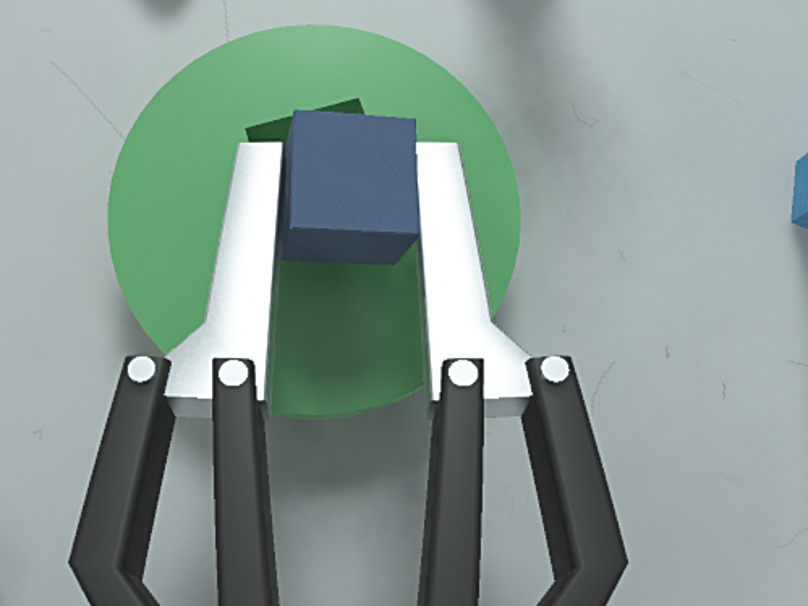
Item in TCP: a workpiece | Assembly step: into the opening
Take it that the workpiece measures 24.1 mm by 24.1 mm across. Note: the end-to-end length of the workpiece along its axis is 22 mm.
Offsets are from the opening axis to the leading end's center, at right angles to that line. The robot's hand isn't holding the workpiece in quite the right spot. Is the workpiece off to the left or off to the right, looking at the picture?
It's off to the right.
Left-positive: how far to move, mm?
5 mm
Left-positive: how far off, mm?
-5 mm
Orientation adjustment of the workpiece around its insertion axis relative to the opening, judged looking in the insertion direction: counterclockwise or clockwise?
counterclockwise
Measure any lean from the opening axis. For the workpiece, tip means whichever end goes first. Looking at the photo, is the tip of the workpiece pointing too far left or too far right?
It's pointing too far left.
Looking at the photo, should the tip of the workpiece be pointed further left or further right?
It should be pointed further right.
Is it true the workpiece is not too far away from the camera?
Yes
